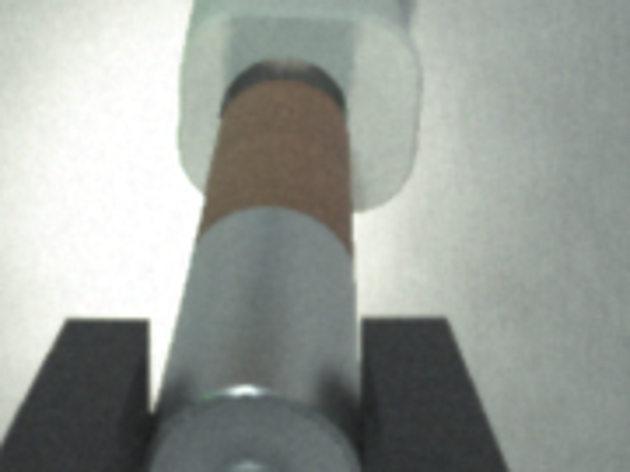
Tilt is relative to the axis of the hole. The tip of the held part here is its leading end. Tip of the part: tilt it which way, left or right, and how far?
3° to the left
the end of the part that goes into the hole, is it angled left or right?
right
